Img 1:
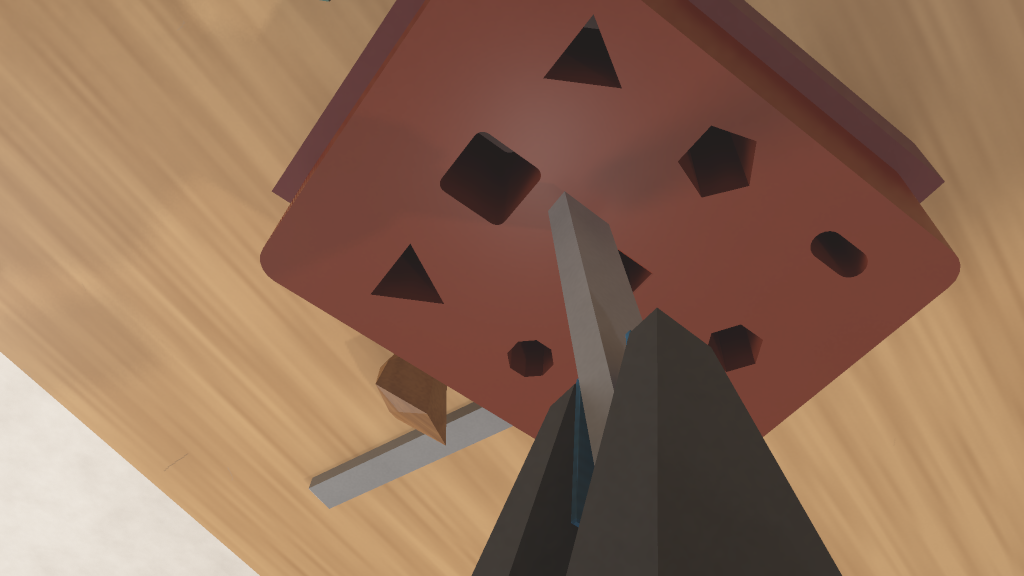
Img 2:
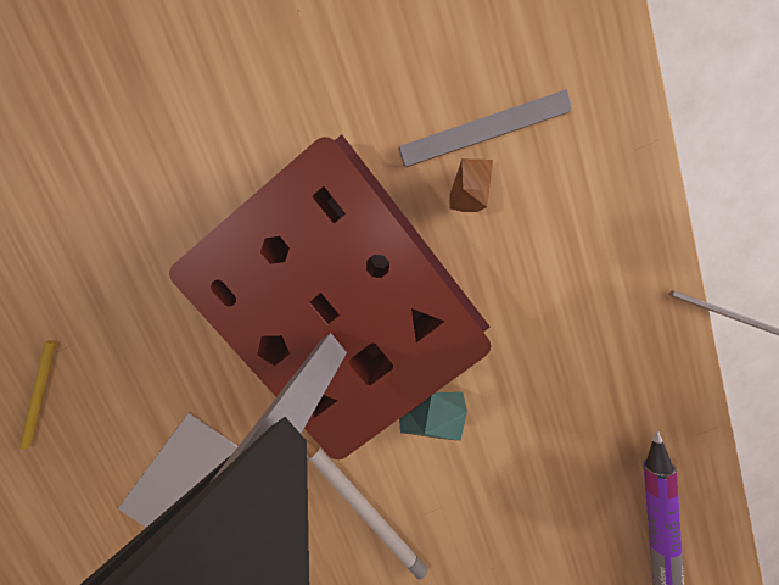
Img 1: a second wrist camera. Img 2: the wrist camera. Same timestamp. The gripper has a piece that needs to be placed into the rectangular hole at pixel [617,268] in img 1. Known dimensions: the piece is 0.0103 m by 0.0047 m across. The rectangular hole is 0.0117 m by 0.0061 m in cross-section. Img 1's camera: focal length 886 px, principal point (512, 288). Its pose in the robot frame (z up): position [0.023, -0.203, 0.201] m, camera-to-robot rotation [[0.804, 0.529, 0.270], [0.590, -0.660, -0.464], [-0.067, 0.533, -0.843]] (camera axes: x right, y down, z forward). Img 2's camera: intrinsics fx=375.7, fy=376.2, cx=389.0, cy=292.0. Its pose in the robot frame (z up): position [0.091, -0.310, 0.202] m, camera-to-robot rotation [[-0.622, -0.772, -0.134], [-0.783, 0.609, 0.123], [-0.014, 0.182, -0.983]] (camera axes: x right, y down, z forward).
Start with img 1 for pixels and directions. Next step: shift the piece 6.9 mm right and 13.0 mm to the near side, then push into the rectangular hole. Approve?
No. That move goes the wrong way. Swing the piece's rear end 6° left and 7° to the far side, pivoting on its leading end. Move the piece 6.9 mm right and 13.0 mm to the far side. Then slide it straight in.
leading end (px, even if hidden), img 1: (578, 216)
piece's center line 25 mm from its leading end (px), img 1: (593, 273)
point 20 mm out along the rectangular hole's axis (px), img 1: (621, 328)
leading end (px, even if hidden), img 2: (334, 345)
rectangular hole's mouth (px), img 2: (324, 308)
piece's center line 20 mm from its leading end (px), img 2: (318, 369)
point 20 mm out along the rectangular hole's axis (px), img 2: (313, 321)
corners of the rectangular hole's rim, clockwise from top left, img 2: (308, 302), (320, 292), (339, 315), (327, 324)
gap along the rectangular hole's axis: 3.3 mm
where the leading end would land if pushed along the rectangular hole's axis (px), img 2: (336, 342)
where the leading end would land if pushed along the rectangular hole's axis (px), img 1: (578, 208)
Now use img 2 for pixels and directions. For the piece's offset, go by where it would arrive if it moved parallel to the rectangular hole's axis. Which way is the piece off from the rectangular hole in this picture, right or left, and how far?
Right, 4.4 mm
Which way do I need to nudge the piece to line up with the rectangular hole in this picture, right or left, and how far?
Left, 4.4 mm
